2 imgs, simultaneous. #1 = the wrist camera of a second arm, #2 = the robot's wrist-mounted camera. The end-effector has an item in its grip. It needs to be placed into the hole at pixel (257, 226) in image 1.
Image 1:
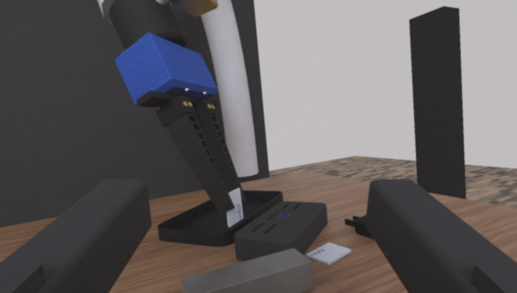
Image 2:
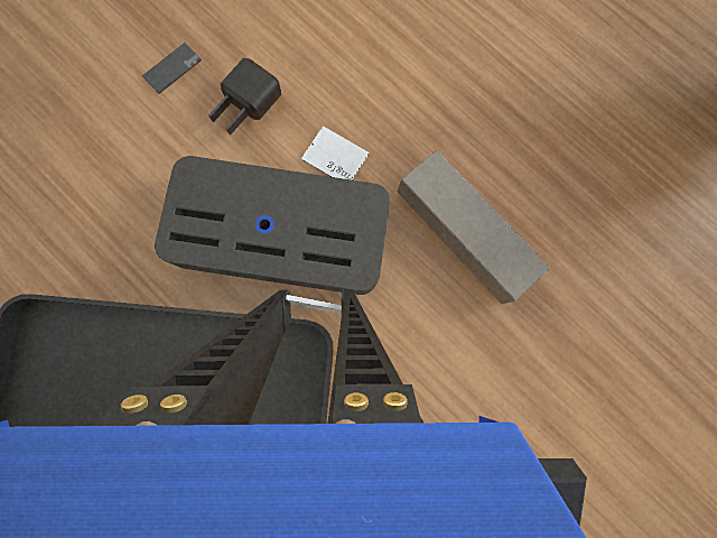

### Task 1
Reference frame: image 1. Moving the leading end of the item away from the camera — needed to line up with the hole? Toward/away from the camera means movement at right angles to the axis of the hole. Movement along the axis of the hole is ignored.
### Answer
No

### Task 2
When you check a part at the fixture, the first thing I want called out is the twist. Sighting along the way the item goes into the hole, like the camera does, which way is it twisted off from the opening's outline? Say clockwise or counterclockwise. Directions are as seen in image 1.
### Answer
clockwise

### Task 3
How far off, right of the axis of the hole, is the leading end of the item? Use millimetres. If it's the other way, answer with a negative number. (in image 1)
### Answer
-20.8

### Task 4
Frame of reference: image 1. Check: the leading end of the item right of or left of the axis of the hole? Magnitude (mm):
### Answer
Left, 20.8 mm

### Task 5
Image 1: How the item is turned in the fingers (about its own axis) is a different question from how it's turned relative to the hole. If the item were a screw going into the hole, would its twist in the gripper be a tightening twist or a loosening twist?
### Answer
It would be a tightening twist of 11.4 degrees.

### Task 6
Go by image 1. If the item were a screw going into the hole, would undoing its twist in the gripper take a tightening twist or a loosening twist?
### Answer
It would take a loosening twist of 11.4 degrees.

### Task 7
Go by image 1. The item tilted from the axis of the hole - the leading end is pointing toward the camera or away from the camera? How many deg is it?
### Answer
Away, 2.1°

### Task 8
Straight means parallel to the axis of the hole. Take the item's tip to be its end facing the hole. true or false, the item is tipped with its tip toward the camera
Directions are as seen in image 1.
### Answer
false
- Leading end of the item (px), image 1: (236, 222)
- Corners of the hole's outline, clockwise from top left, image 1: (249, 231), (262, 221), (265, 222), (253, 231)
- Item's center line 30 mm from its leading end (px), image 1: (232, 193)
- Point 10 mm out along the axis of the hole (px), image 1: (257, 216)
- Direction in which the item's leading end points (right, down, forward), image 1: [0.11, 0.99, 0.12]
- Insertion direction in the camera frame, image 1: [0.09, 0.99, 0.08]
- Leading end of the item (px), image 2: (316, 307)
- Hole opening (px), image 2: (326, 259)
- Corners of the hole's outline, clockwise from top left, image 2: (302, 252), (351, 259), (350, 266), (301, 259)
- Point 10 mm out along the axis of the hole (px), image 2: (325, 255)
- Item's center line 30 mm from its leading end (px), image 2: (314, 303)
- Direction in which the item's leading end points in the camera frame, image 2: [-0.07, 0.15, 0.99]
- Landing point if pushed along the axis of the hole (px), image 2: (316, 307)
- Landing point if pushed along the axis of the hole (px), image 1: (236, 224)

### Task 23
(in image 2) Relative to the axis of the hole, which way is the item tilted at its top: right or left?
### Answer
Right

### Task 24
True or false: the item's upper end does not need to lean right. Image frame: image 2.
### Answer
true
